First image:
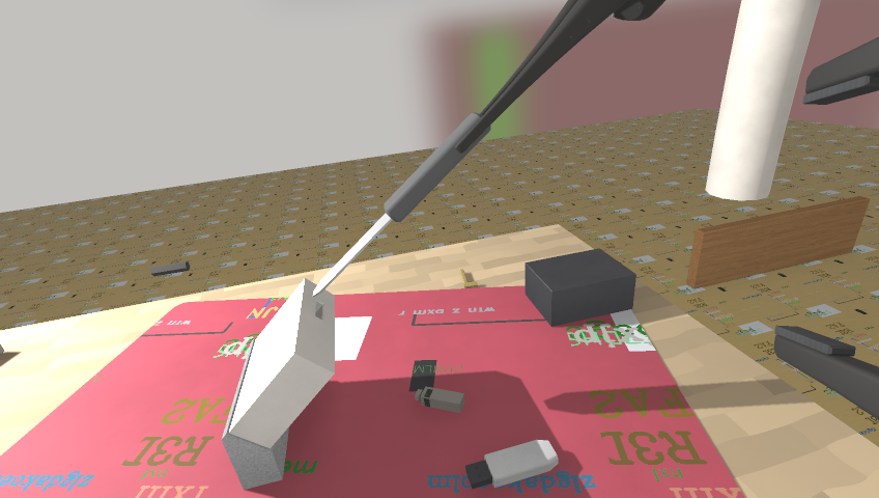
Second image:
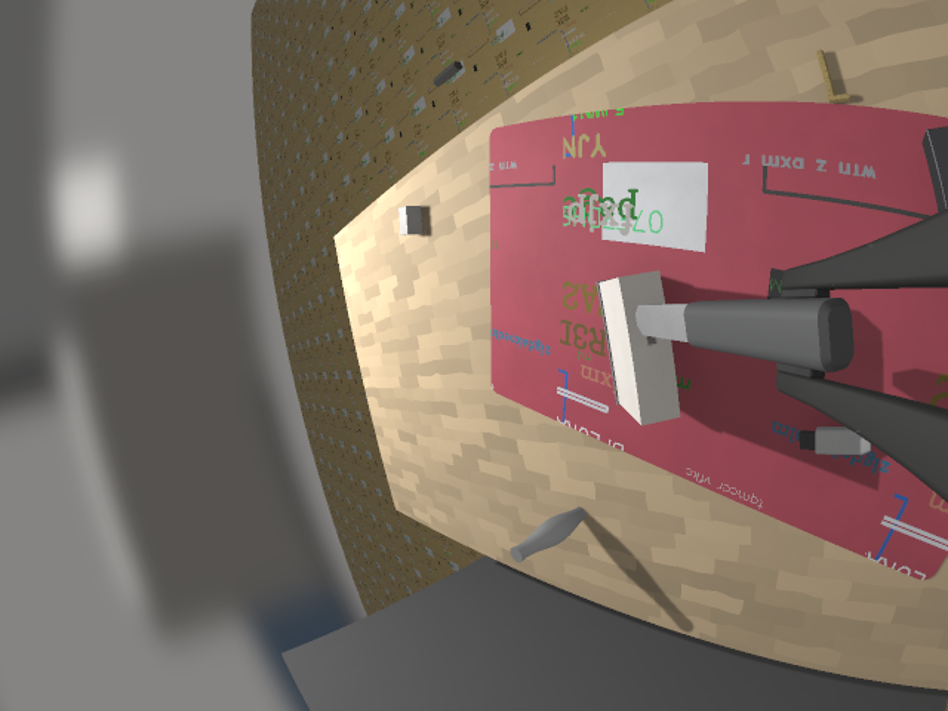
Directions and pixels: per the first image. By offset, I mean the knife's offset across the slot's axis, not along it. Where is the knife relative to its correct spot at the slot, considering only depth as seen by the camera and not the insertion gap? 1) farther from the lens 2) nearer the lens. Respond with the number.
1
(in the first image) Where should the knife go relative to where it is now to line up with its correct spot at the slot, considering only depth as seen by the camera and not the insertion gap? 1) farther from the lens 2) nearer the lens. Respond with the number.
2
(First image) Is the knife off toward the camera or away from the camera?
away from the camera
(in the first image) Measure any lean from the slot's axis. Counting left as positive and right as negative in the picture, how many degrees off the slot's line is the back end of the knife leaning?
-5°
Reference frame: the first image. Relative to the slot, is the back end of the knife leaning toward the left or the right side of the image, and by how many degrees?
Toward the right side, 5 degrees
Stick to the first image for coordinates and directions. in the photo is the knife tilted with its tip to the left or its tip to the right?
left
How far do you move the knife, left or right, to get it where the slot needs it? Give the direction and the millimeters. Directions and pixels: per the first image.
9.6 mm right
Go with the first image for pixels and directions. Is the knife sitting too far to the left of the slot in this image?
Yes
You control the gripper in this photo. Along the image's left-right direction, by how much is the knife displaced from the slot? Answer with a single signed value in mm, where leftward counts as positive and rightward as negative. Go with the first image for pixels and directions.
+9.6 mm
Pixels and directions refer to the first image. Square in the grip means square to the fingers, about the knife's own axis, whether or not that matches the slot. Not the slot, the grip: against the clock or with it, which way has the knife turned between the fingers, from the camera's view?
against
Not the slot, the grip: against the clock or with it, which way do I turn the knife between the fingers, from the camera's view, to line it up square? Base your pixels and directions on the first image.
with
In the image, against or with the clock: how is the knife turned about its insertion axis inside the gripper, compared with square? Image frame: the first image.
against the clock
